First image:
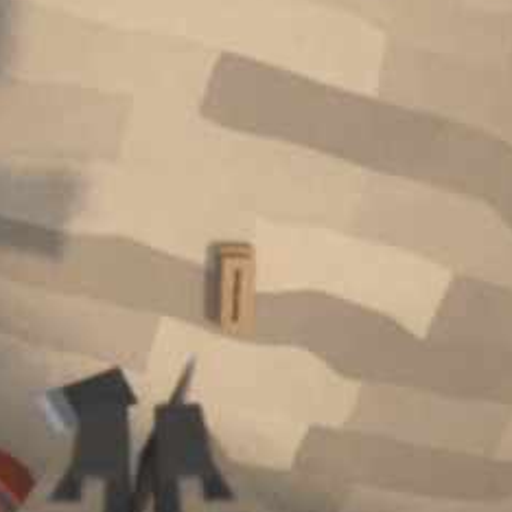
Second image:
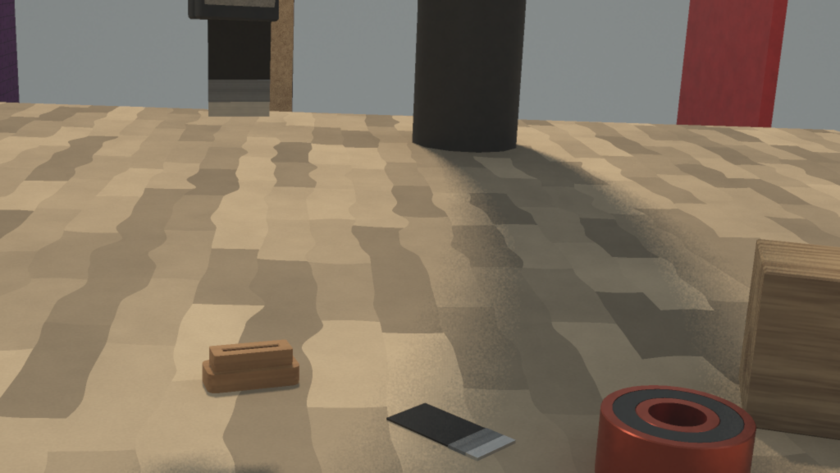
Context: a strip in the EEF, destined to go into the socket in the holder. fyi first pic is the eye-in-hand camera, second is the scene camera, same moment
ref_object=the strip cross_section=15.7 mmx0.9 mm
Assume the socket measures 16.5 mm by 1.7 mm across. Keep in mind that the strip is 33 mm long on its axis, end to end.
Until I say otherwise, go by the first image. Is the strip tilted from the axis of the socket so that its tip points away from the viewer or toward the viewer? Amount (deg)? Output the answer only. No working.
5° away

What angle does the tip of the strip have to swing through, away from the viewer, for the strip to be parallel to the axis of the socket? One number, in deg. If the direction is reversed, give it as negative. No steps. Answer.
-5

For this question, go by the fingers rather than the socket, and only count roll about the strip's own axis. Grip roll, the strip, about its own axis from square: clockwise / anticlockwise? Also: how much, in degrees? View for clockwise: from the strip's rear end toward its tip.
8° clockwise

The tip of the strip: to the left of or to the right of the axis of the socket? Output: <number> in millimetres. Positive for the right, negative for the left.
-13.4

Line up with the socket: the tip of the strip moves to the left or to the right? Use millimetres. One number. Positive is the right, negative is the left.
13.4

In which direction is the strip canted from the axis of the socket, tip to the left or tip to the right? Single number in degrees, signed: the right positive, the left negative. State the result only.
12

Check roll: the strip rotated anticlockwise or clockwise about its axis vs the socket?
Clockwise

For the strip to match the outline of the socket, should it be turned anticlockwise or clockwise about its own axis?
Anticlockwise

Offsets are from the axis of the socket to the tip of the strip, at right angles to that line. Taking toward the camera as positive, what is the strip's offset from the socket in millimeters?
9.3 mm

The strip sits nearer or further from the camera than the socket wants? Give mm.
Nearer, 9.3 mm.
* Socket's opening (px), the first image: (236, 296)
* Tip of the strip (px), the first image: (187, 392)
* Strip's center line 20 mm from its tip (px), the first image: (158, 451)
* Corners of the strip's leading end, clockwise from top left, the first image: (192, 353), (197, 354), (183, 429), (178, 428)
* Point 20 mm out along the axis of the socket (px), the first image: (242, 322)
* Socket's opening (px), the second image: (251, 347)
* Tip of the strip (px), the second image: (238, 115)
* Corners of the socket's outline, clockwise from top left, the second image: (222, 349), (277, 344), (279, 346), (223, 351)
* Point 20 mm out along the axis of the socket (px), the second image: (251, 282)
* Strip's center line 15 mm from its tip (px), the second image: (239, 60)
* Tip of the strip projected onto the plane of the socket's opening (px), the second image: (237, 368)
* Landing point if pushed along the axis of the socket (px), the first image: (187, 272)

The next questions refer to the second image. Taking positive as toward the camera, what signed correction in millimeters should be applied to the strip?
-15.9 mm

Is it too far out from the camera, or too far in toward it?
Too far in toward the camera, 15.9 mm.

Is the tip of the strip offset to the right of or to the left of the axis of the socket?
Left
